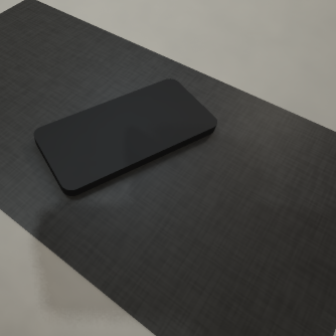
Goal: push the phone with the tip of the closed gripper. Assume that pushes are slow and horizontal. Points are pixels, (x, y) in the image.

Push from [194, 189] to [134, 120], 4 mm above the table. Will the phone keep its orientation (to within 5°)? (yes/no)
no
